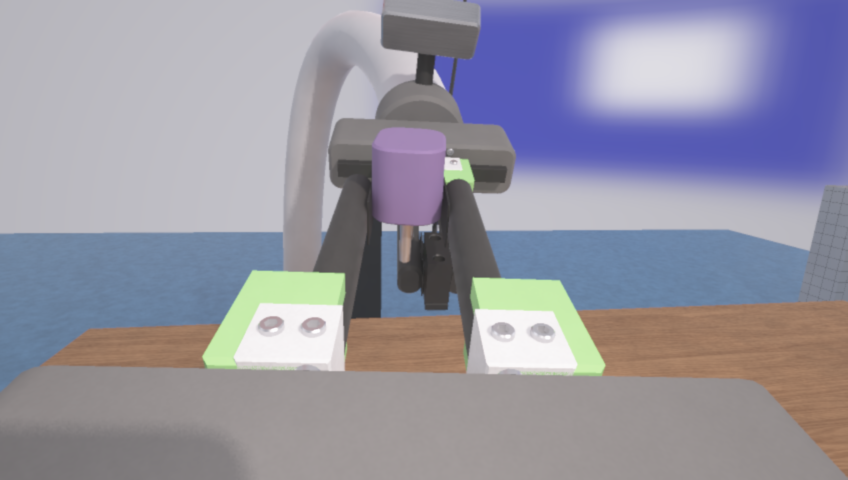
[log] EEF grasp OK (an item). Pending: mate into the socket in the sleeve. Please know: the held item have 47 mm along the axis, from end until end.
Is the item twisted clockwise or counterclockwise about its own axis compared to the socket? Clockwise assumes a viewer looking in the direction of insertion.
clockwise
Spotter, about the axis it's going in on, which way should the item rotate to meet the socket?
Counterclockwise
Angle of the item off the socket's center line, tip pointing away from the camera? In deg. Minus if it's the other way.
-1
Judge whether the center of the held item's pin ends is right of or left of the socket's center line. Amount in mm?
left, 13 mm
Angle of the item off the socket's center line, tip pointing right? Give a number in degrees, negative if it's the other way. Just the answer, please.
1
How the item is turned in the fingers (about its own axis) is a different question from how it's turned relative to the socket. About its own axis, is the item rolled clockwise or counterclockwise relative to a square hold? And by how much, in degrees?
clockwise, 4°
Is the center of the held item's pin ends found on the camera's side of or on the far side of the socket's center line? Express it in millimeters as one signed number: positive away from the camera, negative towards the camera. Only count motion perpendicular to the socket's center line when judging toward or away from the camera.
-12
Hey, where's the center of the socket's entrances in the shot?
[437, 247]
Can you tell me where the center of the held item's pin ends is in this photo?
[406, 249]
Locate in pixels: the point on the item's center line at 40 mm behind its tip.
[409, 155]
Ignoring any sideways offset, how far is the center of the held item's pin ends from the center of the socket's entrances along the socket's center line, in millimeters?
5 mm
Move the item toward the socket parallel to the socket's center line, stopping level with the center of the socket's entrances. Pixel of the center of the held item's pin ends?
[406, 258]
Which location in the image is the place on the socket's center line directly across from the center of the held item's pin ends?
[438, 238]
